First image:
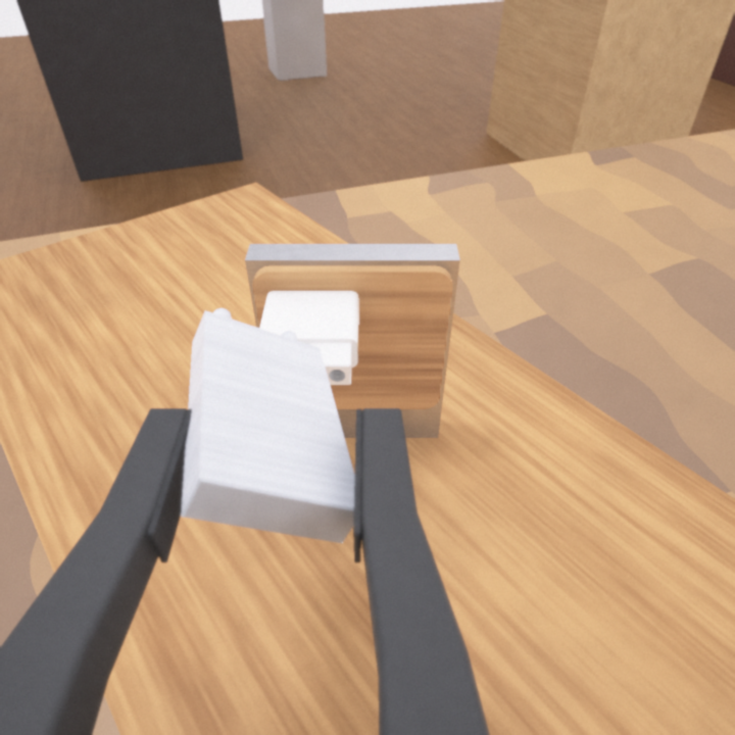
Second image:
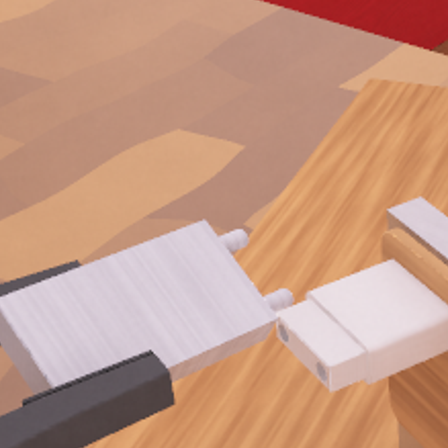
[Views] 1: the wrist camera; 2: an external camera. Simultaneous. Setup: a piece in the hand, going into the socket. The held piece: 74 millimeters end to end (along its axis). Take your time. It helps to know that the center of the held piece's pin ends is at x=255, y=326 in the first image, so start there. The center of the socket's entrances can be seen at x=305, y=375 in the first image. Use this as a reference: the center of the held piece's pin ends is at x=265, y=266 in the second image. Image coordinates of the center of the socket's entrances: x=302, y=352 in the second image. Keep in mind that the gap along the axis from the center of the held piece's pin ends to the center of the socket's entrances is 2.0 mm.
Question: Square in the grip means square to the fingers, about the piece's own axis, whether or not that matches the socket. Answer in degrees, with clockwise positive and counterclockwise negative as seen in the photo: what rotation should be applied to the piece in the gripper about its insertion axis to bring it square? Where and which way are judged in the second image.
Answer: -28°
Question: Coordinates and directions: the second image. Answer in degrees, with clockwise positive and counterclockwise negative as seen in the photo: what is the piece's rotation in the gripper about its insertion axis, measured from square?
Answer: +28°
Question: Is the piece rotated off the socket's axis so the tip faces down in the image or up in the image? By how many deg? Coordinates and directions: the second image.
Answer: Up, 2 degrees
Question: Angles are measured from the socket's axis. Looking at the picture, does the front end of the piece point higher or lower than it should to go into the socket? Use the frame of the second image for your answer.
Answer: higher
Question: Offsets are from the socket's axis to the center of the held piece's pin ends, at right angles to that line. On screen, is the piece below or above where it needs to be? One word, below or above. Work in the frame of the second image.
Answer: above
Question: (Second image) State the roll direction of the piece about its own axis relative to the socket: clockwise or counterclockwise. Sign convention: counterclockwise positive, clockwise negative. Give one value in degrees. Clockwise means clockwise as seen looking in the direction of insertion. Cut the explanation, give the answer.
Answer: -29
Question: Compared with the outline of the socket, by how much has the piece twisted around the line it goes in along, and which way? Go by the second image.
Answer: Clockwise, 29°.
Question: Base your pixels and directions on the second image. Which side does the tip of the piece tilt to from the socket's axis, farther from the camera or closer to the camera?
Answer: Farther
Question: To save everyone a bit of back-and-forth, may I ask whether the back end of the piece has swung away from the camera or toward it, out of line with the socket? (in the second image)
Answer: Toward
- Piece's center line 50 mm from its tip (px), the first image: x=268, y=434
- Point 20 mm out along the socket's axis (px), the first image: x=299, y=420
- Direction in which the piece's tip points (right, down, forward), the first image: [-0.21, -0.56, 0.80]
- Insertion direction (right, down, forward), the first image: [0.00, -0.68, 0.74]
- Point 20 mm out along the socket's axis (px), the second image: x=236, y=378
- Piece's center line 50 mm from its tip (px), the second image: x=111, y=331
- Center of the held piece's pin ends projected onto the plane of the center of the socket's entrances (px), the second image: x=272, y=264
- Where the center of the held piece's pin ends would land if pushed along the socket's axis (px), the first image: x=256, y=322
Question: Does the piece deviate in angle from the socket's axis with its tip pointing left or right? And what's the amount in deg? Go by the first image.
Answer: Left, 10 degrees
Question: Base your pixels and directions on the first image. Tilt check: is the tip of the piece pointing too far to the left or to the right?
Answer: left
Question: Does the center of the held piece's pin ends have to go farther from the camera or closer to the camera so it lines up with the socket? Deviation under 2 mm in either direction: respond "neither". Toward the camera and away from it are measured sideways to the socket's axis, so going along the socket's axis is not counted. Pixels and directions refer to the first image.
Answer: Farther
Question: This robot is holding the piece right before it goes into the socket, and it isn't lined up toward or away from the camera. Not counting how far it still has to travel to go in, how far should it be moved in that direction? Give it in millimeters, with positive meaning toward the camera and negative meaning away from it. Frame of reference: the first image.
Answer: -18 mm
